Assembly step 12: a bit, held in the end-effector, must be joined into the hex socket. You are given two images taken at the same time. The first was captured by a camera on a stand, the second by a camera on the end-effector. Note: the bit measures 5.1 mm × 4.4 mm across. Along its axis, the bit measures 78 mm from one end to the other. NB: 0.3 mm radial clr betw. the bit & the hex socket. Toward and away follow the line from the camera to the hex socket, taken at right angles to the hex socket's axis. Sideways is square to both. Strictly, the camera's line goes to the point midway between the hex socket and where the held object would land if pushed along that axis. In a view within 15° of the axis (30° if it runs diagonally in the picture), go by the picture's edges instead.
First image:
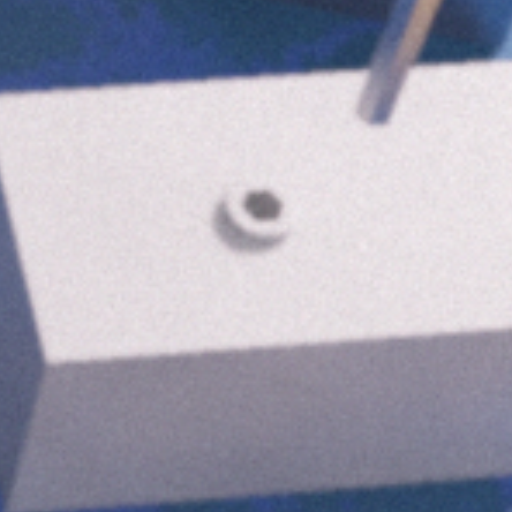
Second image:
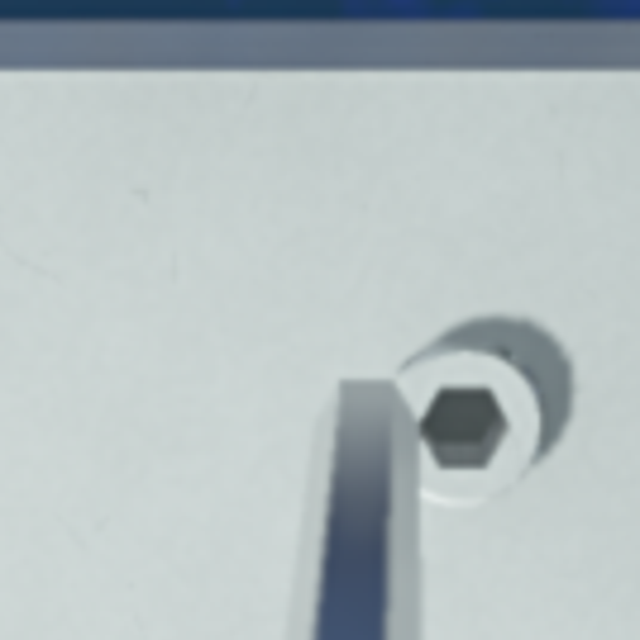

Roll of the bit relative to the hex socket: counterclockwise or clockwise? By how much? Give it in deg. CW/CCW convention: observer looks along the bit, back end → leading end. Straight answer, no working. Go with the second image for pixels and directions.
0 deg
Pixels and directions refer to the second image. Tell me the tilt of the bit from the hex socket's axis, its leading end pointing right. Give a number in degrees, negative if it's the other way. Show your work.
Leading end at (367, 422)
20 mm back along its center line: (359, 546)
If it were straight, that would be at (375, 535)
The difference has a component of 16.6 px left
At about 24.37 px/mm, that's 16.6 / 24.37 = 0.7 mm
Its back end leans asin(0.7 / 20) = 2° that way, so its leading end points right
=> +2
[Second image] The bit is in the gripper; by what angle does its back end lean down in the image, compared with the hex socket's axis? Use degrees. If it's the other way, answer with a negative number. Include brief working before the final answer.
Leading end at (367, 422)
20 mm back along its center line: (359, 546)
If it were straight, that would be at (375, 535)
The difference has a component of 10.4 px down in the image
At about 23.62 px/mm, that's 10.4 / 23.62 = 0.4 mm
Its back end leans asin(0.4 / 20) = 1° that way, so its leading end points up in the image
=> +1
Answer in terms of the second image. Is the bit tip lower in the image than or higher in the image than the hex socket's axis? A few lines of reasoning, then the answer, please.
Leading end at (367, 422), hex socket at (464, 427)
Gap along the axis ≈ 26.6 mm
Pushed straight in, it lands at (358, 316)
Its miss has a component of 110.7 px up in the image
Scale that way ≈ 16.82 px/mm
Offset = 110.7 / 16.82 = 6.6 mm
=> Higher
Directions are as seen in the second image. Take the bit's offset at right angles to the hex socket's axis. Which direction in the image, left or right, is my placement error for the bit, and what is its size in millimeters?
Left, 6.4 mm
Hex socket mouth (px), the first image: (262, 205)
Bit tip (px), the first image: (372, 113)
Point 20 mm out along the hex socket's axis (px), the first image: (295, 108)
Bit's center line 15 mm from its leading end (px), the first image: (404, 32)
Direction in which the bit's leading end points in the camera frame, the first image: [-0.07, 0.64, 0.77]
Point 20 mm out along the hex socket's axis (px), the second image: (485, 516)
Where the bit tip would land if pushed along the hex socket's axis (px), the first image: (324, 243)
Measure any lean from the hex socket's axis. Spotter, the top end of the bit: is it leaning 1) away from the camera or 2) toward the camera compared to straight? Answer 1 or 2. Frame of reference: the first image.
1
